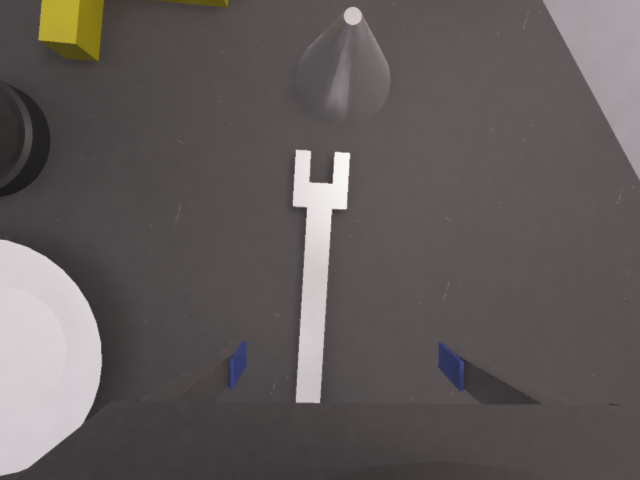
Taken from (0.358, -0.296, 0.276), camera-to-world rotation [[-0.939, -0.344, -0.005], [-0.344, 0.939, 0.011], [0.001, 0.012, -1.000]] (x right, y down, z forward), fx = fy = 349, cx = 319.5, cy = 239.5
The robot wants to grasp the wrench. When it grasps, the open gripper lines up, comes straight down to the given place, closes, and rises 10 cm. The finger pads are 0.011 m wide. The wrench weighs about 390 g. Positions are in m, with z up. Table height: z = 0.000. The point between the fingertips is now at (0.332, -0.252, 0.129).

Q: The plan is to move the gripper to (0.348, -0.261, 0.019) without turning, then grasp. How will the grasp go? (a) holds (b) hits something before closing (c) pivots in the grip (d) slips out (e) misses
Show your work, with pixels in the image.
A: Open fingertips: (261, 284) and (371, 285)
Their height above the table: 0.019 m
Way in: clear.
Between the pads: nothing. They close 0.008 m short of it.
Answer: e

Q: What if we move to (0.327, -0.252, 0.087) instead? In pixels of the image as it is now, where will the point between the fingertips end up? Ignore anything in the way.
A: (345, 330)

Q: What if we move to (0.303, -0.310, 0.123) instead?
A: (449, 249)

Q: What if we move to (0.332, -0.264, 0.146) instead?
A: (356, 339)

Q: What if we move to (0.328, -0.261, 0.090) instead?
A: (350, 317)

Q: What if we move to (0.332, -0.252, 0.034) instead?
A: (333, 307)

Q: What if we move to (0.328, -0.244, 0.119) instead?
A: (343, 367)

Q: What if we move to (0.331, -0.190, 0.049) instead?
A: (303, 401)

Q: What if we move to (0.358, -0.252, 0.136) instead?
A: (281, 337)
